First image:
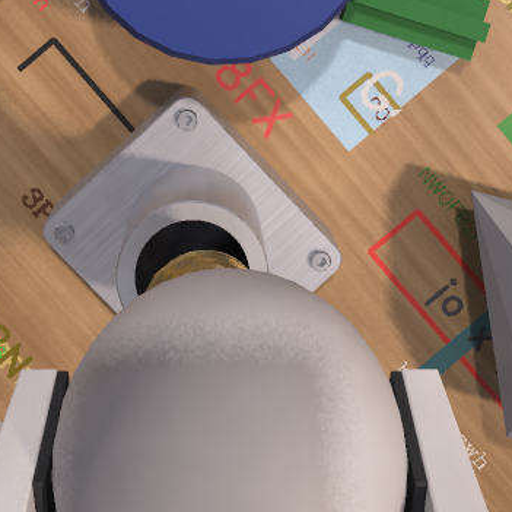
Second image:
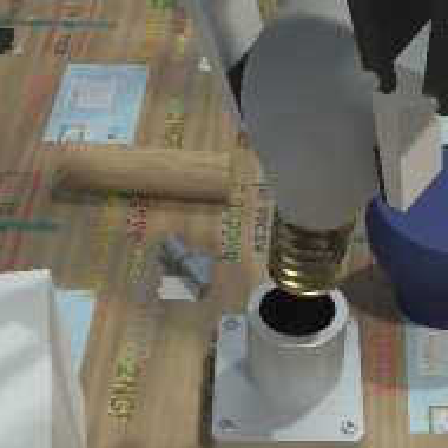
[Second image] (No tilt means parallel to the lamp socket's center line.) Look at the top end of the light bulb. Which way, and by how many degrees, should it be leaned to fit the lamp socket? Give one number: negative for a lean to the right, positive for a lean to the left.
+6°

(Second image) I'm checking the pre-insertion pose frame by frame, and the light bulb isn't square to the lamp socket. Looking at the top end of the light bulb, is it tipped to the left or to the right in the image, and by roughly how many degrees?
To the right, about 6°

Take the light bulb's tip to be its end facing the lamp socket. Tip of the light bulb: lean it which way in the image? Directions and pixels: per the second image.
Right

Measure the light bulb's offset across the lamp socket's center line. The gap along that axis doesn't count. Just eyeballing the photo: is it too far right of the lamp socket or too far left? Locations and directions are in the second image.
It's too far right.

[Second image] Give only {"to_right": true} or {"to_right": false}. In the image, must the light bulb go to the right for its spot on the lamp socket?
{"to_right": false}

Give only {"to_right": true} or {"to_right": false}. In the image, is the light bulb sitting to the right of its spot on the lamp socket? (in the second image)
{"to_right": true}

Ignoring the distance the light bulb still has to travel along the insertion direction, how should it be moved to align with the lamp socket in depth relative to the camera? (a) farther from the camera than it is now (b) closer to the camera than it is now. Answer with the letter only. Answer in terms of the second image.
a
